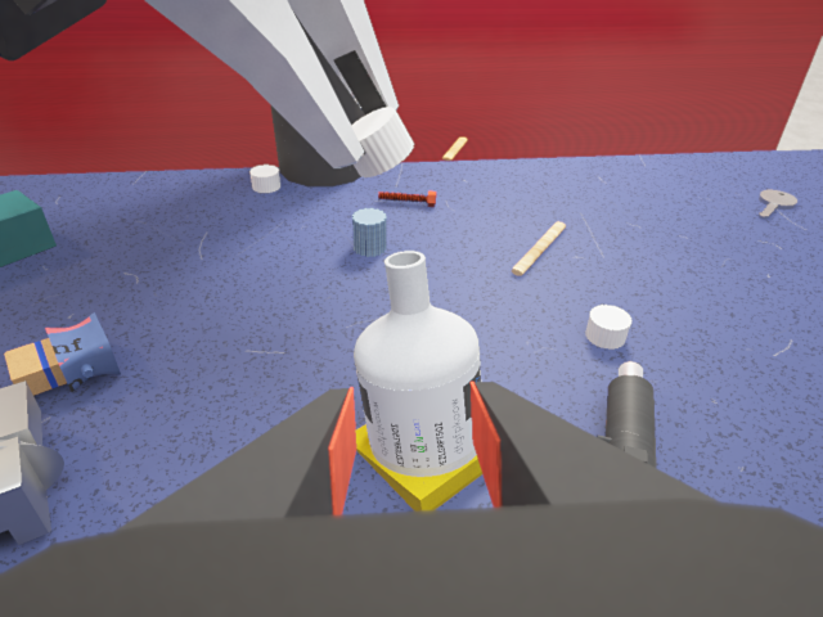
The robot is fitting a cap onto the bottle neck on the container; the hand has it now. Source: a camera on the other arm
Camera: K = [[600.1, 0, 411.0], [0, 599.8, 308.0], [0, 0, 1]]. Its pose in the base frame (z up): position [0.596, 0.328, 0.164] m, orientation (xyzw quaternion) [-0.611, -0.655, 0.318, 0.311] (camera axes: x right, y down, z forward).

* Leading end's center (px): x=386, y=158
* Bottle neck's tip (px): x=404, y=259
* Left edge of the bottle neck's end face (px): x=384, y=261
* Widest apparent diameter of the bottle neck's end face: 41 px
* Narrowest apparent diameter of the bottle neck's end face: 16 px
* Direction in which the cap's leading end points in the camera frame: [0.47, 0.70, 0.54]
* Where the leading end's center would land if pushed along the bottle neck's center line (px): x=399, y=258

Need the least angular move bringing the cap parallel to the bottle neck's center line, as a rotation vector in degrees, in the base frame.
[-21, -10, -5]

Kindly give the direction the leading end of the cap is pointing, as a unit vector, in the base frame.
[-0.04, 0.49, -0.87]

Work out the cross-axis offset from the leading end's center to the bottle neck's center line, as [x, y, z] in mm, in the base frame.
[0.7, 1.8, 0.4]

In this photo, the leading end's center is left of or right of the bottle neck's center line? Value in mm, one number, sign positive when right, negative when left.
-2

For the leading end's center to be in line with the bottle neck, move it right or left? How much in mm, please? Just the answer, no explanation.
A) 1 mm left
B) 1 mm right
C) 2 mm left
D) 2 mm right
D

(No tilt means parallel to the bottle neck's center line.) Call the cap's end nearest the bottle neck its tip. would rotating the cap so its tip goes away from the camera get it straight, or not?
no

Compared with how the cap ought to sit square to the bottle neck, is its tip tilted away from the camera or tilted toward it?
Away from the camera

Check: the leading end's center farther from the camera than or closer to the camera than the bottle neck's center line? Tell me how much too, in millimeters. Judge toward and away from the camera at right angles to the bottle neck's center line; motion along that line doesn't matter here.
1 mm farther

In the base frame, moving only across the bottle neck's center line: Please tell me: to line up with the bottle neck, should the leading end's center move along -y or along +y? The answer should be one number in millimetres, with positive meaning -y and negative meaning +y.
-2
